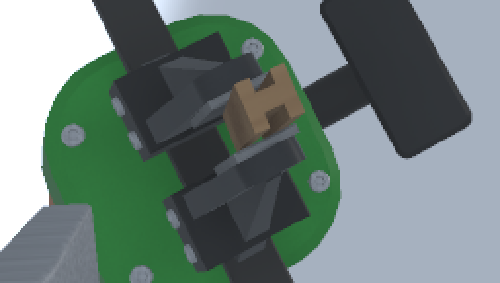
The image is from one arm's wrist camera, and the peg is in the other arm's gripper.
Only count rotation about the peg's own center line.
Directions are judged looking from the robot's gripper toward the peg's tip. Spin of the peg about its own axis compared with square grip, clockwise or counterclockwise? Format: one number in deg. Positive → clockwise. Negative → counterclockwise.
-4
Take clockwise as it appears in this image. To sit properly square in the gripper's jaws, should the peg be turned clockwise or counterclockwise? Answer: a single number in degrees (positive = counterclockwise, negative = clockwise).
4
